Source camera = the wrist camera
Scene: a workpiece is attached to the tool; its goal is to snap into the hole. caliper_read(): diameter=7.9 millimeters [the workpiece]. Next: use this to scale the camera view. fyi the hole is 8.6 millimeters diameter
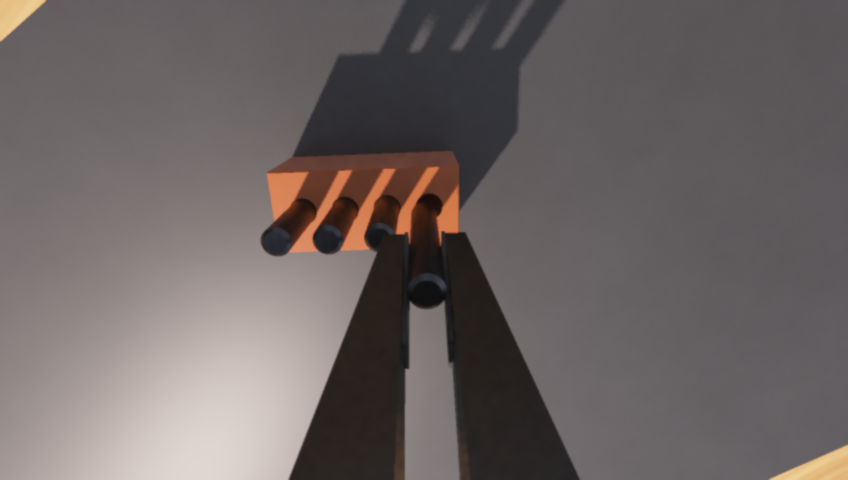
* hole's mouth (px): (429, 206)
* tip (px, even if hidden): (423, 213)
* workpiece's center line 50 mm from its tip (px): (426, 281)
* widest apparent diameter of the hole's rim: 27 px
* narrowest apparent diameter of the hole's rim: 26 px
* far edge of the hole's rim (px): (429, 219)
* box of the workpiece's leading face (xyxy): [414, 204, 433, 222]
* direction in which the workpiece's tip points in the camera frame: [-0.01, -0.34, 0.94]
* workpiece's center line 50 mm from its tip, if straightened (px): (425, 281)
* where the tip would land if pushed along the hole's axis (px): (423, 213)

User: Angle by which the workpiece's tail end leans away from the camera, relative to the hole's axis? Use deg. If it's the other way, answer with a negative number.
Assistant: 0

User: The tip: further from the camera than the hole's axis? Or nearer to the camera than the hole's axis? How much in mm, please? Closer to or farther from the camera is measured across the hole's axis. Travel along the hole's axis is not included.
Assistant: further, 2 mm

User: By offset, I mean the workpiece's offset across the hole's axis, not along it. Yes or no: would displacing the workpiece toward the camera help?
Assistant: Yes
